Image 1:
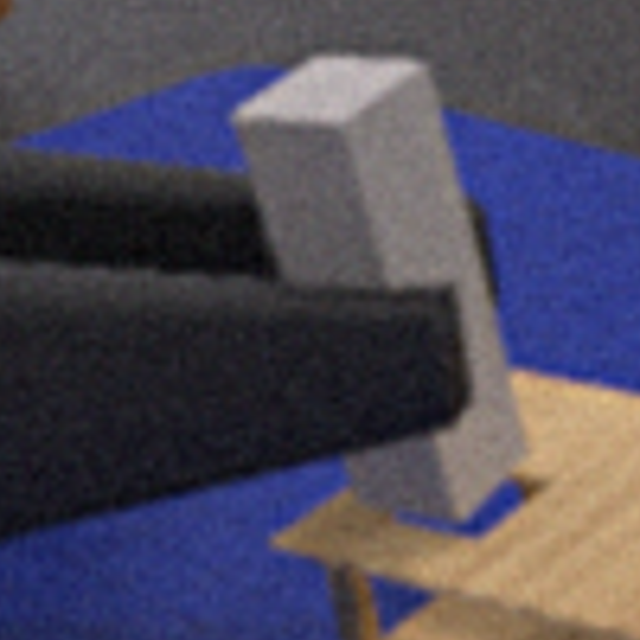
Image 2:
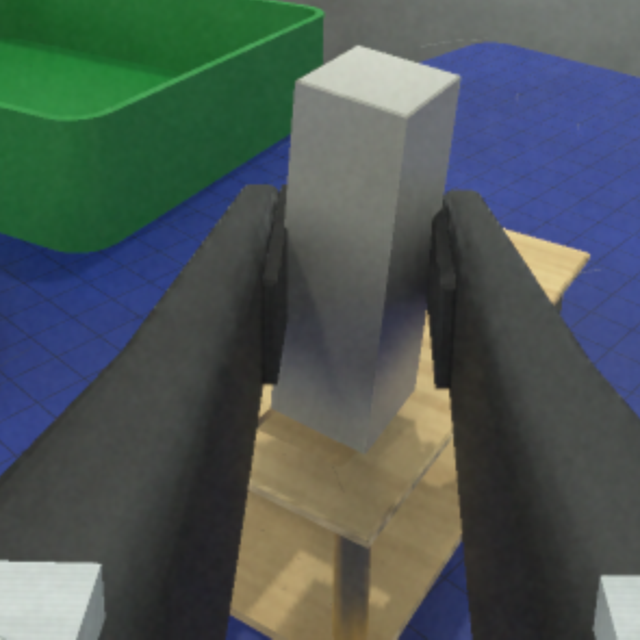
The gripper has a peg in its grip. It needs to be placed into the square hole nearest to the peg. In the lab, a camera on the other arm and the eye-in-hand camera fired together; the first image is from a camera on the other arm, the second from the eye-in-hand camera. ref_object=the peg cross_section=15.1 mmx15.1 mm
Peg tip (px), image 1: (445, 481)
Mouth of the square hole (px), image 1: (466, 498)
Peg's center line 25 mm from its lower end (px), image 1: (391, 297)
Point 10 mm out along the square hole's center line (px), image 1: (454, 425)
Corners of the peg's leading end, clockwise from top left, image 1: (358, 507), (431, 439), (531, 456), (460, 525)
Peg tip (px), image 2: (344, 399)
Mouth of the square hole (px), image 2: (325, 415)
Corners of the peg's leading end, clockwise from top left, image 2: (326, 350), (415, 390), (364, 456), (270, 409)
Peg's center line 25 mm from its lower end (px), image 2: (360, 252)
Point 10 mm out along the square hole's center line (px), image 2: (326, 356)
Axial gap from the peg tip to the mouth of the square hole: 4 mm
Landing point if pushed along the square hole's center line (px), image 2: (343, 423)
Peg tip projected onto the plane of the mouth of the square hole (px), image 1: (450, 510)

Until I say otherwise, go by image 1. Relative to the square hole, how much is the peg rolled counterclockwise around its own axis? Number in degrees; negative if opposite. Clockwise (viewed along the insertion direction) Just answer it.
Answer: 2

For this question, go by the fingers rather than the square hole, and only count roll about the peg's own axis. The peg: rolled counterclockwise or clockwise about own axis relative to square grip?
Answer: Clockwise

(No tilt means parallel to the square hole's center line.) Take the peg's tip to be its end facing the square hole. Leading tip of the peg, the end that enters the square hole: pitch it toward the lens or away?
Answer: Toward the lens

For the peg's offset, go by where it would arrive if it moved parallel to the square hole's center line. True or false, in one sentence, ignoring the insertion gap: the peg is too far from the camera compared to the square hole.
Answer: False, it is not too far from the camera.

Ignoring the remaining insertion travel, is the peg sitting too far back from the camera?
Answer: No.

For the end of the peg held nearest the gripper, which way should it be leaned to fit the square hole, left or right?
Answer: right

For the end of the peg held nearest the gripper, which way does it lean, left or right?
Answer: left
